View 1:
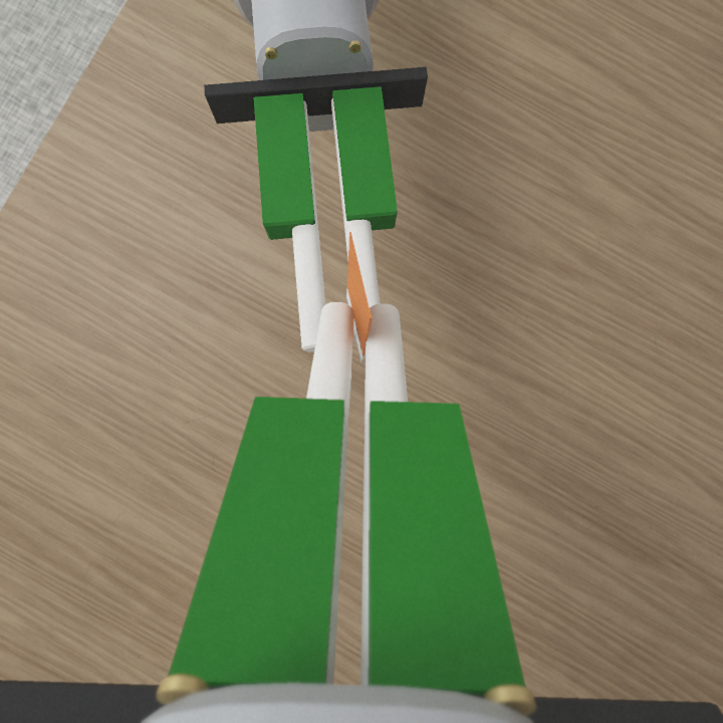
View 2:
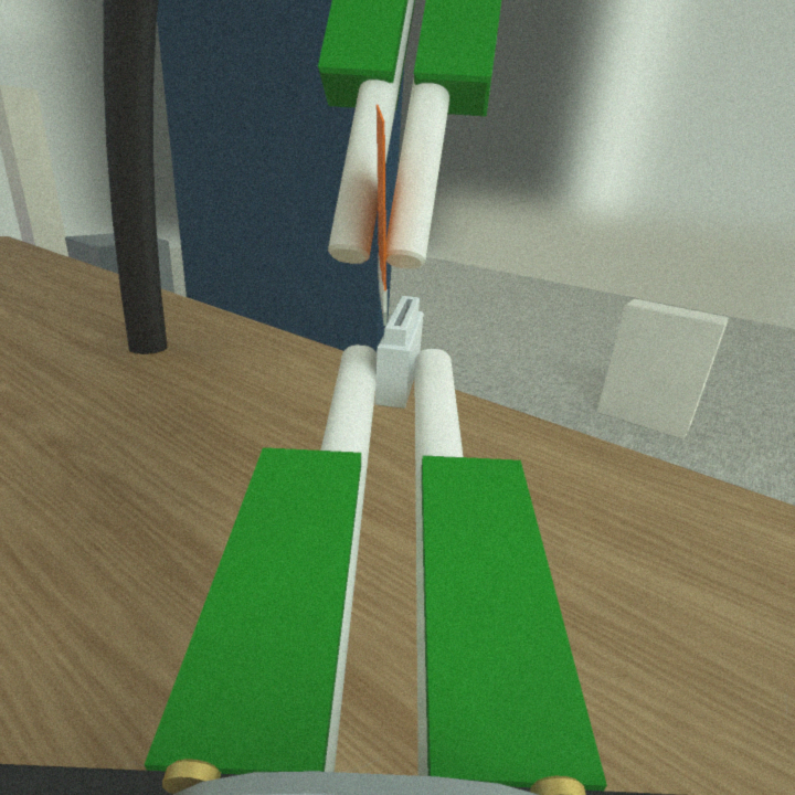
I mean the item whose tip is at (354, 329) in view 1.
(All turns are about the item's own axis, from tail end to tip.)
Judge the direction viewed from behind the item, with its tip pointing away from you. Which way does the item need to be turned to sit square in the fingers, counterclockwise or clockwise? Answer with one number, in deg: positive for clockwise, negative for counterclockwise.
+14
